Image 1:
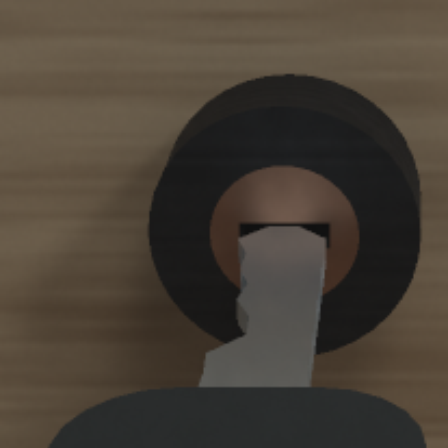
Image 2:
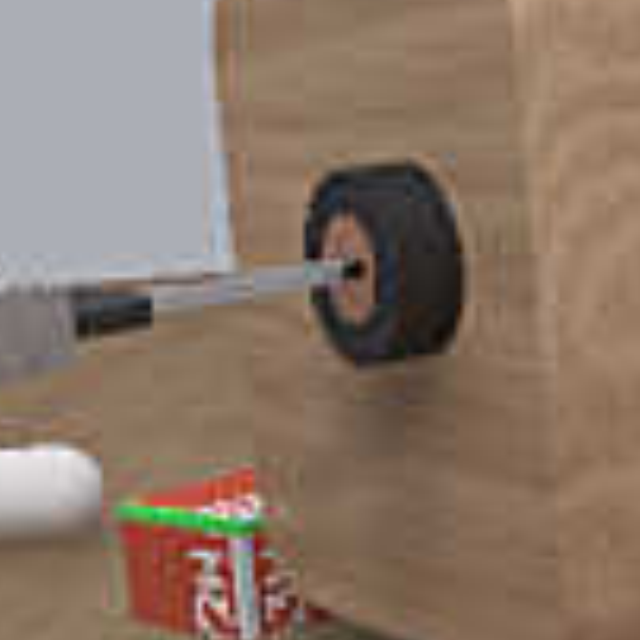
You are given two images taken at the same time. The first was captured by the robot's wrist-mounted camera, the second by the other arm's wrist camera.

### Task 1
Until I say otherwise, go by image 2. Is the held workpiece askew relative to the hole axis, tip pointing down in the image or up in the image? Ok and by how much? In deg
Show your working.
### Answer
Tip at (348, 269)
30 mm back along its center line: (138, 303)
If it were straight, that would be at (138, 301)
The difference has a component of 1.4 px down in the image
At about 7.89 px/mm, that's 1.4 / 7.89 = 0.2 mm
Its rear end leans asin(0.2 / 30) = 0° that way
Answer: 0 degrees

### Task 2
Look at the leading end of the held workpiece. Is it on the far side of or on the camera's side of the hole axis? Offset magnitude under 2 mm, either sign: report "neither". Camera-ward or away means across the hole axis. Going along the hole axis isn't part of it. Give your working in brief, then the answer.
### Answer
Image 2: tip at (348, 269), hole at (349, 268)
Image 1: tip at (284, 236), hole at (284, 235)
Let g be the gap along the axis, d the offset away from image 2's camera, and s the offset downward in image 2
s ≈ 0.0 mm
In image 2 it looks 0.2 mm out along the axis: 0.89 g + 0.45 d = 0.2
In image 1 it looks 0.0 mm across the axis (right is positive): -0.95 d + 0.33 s = 0.0
Solving: g = 0.2 mm, d = 0.0 mm
Answer: neither

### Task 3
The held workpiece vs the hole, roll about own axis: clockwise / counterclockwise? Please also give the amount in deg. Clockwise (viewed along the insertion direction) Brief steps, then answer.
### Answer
Across its tip, its midline runs from (347, 260) to (349, 277)
Matched to the hole, that would run from (347, 260) to (349, 277)
So it's rolled about 0°
Answer: 0 degrees
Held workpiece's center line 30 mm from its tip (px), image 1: (251, 400)
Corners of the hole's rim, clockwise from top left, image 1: (238, 223), (329, 223), (330, 248), (240, 248)
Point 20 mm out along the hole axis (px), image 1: (264, 334)
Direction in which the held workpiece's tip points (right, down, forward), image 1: [0.00, -0.32, 0.95]
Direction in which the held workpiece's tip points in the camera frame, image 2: [0.92, -0.16, 0.35]
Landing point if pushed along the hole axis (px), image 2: (349, 269)
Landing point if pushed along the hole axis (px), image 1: (284, 236)
